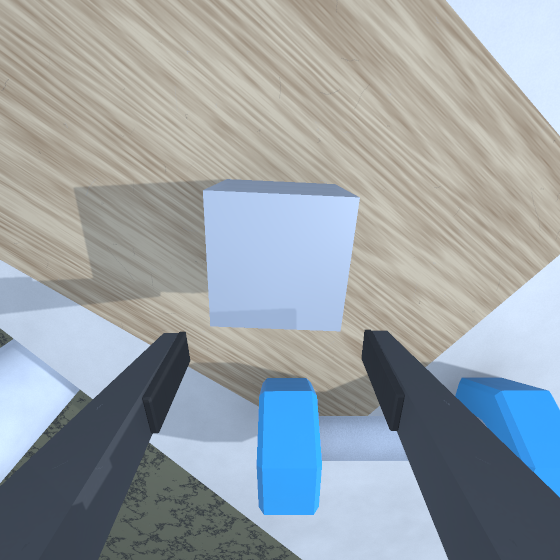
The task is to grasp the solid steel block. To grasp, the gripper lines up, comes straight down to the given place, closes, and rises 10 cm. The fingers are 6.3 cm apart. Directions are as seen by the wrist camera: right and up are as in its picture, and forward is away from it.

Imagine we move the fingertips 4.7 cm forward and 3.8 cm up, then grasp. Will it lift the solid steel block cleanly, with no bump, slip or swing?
Yes

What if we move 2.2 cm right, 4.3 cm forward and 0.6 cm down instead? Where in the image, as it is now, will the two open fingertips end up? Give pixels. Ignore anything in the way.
[258, 338] and [382, 336]

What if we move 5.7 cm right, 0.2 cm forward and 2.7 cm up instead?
[345, 271] and [516, 268]

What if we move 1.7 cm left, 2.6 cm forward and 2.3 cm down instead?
[169, 385] and [309, 383]

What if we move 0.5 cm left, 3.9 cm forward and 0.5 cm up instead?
[203, 318] and [331, 316]

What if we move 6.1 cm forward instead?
[221, 322] and [332, 320]

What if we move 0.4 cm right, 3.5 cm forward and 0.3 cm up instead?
[219, 323] and [351, 321]

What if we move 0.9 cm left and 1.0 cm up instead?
[162, 319] and [336, 317]
